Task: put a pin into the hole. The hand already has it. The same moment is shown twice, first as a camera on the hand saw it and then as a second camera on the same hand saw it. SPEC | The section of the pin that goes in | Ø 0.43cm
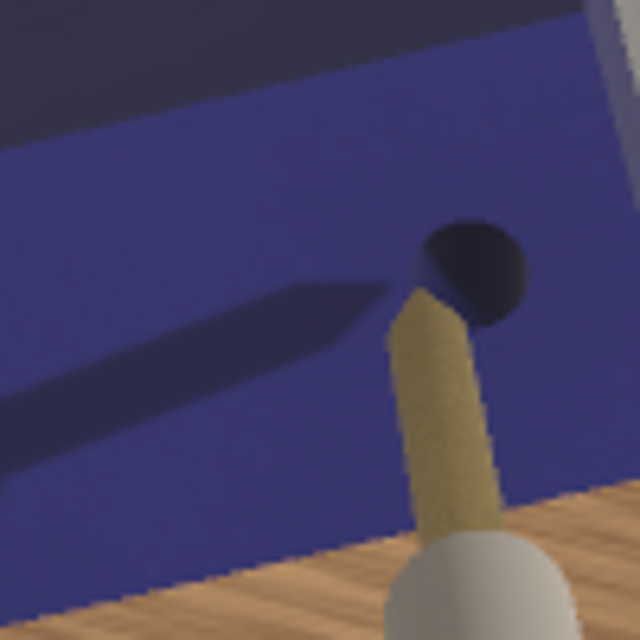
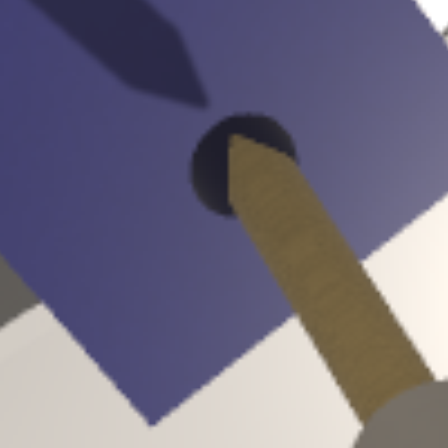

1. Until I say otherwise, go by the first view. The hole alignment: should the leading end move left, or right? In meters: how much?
right, 0.0028 m
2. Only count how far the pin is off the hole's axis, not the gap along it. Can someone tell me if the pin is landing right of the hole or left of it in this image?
It's landing left of it.
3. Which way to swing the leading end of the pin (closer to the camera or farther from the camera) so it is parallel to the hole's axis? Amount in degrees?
closer, 1 degree
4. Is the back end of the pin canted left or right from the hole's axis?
right
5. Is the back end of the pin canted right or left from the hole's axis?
right
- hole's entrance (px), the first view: (470, 275)
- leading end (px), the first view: (418, 293)
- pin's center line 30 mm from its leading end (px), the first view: (464, 542)
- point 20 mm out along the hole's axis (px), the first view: (466, 434)
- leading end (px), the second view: (235, 139)
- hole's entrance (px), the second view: (243, 166)
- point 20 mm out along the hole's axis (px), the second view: (323, 294)
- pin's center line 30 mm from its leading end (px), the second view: (388, 384)
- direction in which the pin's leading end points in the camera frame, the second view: [-0.16, -0.60, 0.78]
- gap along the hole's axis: 0.0025 m
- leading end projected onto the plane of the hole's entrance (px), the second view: (226, 125)
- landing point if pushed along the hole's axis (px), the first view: (419, 275)
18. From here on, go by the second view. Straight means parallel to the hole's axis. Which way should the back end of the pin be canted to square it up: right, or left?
It should be canted left.
